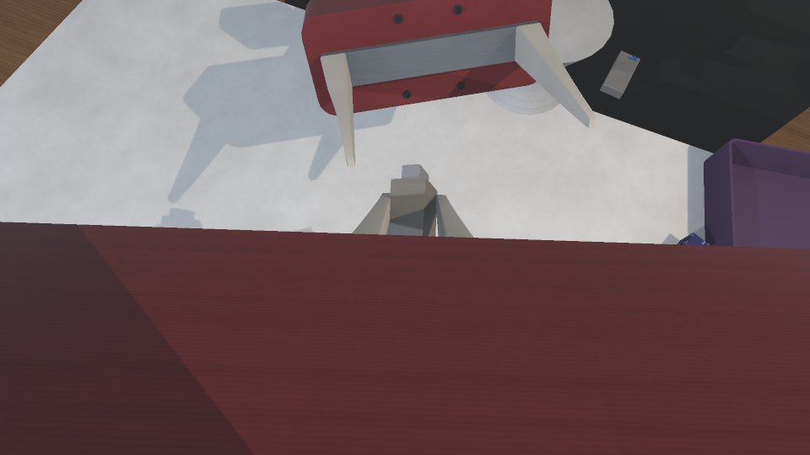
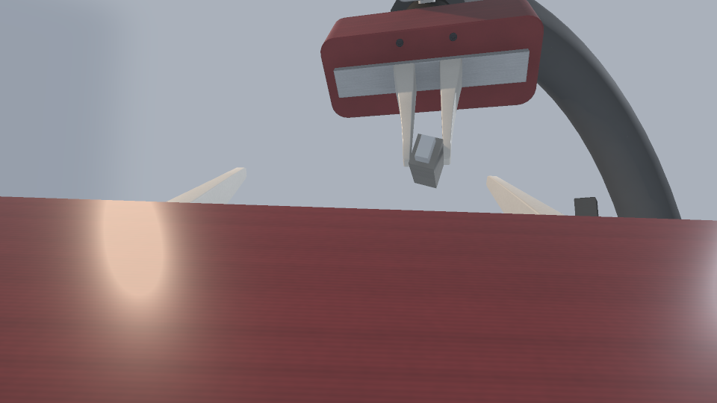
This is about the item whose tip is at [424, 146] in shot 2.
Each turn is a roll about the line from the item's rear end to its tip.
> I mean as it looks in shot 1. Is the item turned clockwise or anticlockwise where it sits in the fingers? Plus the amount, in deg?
anticlockwise, 18 degrees
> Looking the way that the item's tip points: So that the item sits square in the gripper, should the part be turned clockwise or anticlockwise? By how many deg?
clockwise, 18 degrees
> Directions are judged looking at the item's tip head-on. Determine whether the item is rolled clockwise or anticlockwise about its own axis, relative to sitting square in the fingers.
clockwise
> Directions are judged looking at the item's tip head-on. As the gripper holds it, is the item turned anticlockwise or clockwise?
clockwise
